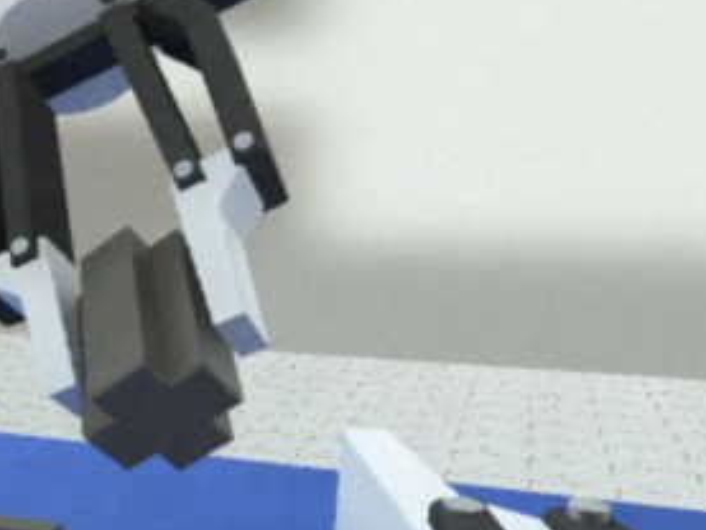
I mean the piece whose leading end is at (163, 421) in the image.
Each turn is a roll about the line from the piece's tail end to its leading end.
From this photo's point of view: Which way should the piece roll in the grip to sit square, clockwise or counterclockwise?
clockwise

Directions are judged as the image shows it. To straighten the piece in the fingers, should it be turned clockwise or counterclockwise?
clockwise

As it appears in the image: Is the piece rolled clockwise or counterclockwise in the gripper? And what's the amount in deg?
12 deg counterclockwise

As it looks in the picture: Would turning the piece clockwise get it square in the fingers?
yes
